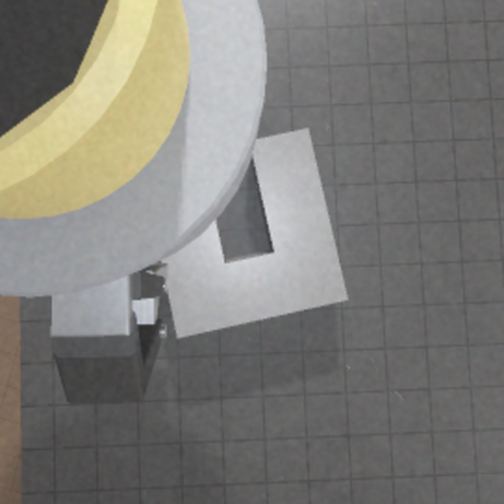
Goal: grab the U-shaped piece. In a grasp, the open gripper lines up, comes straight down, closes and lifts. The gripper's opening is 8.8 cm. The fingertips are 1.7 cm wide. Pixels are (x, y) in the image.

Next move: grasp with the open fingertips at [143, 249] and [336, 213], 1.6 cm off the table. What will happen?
It's held firmly, and lifts cleanly.
